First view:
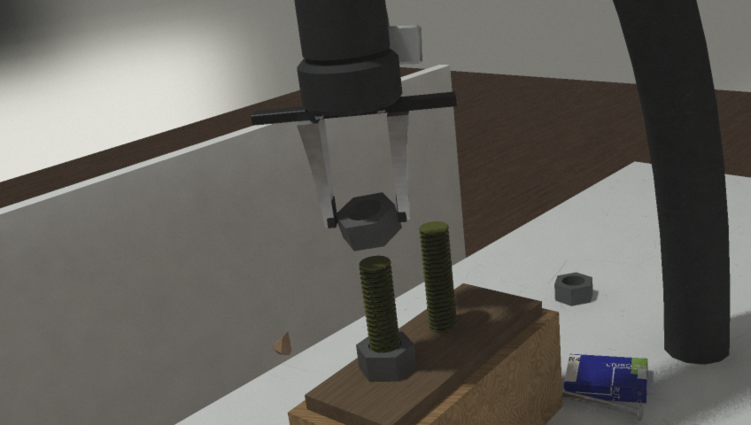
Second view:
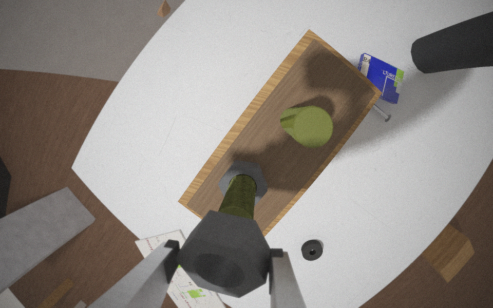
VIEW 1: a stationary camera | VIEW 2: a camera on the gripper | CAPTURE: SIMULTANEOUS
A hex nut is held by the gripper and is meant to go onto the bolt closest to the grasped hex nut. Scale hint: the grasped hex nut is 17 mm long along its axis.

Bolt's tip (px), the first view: (374, 261)
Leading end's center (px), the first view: (372, 232)
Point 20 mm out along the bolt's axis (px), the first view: (370, 231)
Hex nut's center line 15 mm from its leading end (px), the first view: (365, 212)
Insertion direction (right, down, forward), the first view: [0.11, 0.93, 0.35]
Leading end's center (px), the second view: (230, 242)
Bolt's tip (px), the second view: (233, 223)
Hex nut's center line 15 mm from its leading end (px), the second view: (219, 268)
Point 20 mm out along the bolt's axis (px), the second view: (228, 245)
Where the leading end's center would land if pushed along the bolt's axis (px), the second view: (235, 223)
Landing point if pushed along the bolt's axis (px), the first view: (375, 261)
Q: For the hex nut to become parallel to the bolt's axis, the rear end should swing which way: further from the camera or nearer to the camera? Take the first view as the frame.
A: Further
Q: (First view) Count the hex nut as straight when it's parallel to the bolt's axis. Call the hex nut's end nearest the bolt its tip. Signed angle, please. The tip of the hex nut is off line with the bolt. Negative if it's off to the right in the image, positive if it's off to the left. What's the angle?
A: -10°
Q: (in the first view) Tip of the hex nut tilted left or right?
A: Right
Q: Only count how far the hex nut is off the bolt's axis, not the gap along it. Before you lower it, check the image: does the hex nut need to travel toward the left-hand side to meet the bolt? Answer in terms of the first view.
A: Yes
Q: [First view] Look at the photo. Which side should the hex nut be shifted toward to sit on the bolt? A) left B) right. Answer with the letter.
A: A
